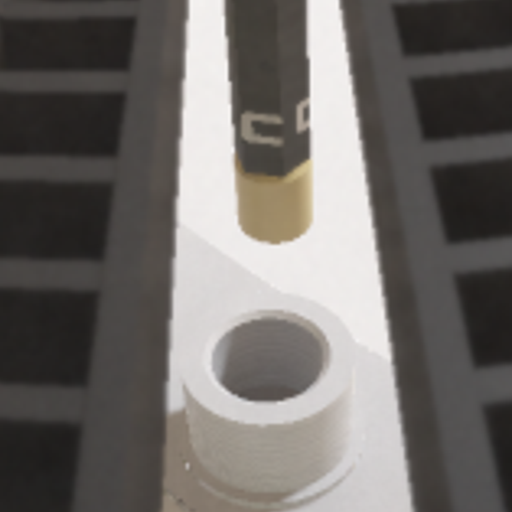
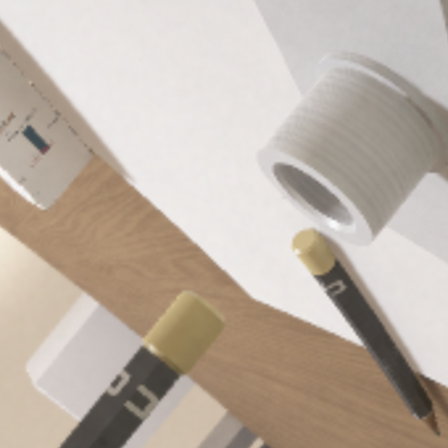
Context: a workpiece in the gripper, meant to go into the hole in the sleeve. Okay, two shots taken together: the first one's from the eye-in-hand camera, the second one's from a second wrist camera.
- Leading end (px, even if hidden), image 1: x=275, y=222
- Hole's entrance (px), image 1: x=267, y=355
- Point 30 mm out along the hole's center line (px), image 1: x=260, y=233
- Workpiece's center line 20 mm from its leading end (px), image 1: x=270, y=119
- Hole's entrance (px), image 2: x=314, y=198
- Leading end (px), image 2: x=207, y=305
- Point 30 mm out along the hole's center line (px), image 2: x=217, y=315
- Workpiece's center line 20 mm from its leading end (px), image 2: x=141, y=386
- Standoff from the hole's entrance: 0.029 m
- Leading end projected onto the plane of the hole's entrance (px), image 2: x=301, y=191
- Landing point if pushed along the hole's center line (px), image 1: x=280, y=342

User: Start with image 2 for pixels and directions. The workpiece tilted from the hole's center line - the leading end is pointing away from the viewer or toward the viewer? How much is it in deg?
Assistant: 0.0°

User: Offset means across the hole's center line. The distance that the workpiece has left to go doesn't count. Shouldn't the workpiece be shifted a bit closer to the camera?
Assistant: Yes

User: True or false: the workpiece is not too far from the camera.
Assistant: False

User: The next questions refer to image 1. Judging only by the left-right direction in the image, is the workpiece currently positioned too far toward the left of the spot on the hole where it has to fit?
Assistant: No
